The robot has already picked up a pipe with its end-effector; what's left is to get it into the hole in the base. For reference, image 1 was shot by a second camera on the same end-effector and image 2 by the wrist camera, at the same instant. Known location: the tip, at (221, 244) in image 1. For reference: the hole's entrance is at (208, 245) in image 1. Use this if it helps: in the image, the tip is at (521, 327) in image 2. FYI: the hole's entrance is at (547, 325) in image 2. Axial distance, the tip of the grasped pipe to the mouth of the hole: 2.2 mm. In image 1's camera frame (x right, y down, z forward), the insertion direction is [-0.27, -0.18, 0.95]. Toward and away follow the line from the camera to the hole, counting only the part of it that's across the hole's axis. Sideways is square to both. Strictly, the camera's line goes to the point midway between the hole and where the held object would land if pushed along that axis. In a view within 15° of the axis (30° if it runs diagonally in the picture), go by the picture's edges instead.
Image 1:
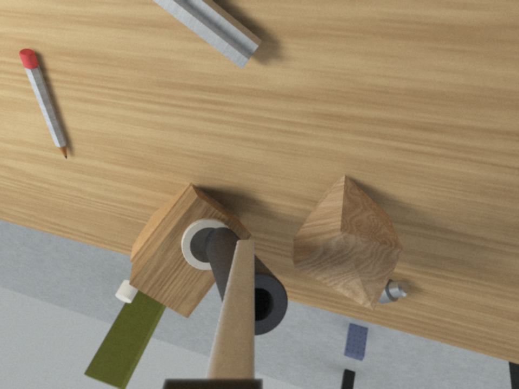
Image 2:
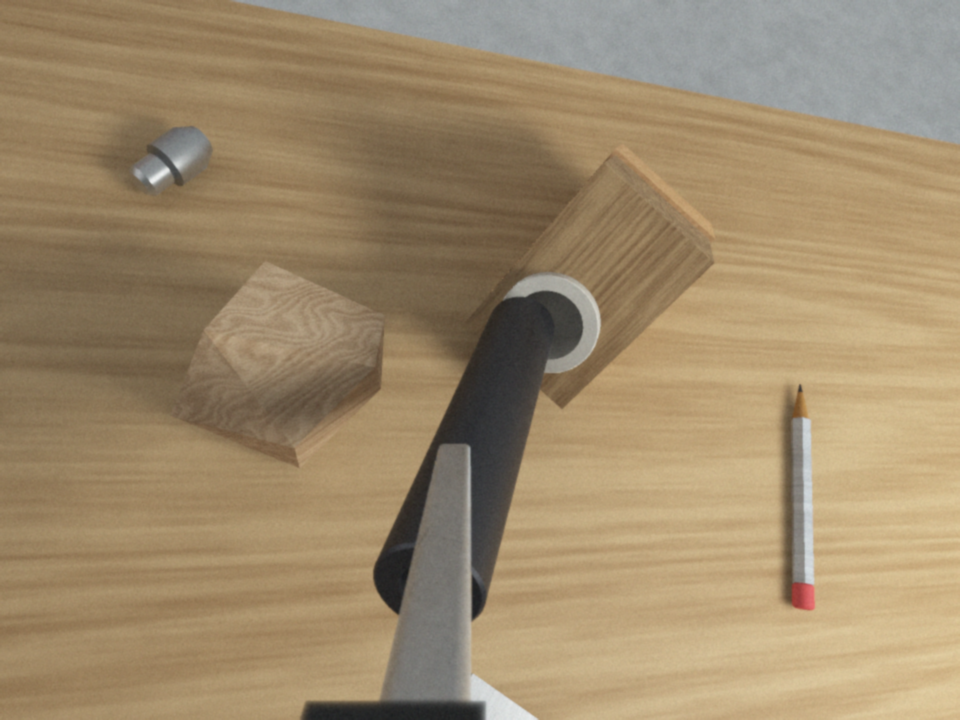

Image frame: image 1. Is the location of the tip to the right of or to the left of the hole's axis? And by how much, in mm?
Right, 9.5 mm
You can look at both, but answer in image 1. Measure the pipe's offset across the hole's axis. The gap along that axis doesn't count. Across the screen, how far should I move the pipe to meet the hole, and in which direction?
9.5 mm to the left
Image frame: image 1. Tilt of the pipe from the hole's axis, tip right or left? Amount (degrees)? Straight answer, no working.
0°
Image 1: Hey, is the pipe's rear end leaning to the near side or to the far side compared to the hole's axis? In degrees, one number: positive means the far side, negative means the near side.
-9
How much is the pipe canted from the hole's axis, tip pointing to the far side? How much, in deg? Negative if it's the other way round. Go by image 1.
+9
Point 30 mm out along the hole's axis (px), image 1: (214, 258)
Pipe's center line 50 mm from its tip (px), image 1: (230, 258)
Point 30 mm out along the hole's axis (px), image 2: (532, 349)
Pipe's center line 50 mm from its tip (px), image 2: (498, 390)
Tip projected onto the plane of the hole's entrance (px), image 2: (522, 325)
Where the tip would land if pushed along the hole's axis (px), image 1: (221, 243)
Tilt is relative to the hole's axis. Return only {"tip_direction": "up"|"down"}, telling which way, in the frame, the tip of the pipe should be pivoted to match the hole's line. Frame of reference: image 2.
{"tip_direction": "down"}
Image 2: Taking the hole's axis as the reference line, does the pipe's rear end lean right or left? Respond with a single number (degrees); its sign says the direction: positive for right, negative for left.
+4
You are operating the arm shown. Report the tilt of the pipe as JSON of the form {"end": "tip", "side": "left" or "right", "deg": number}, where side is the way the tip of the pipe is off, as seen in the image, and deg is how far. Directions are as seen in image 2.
{"end": "tip", "side": "left", "deg": 4}
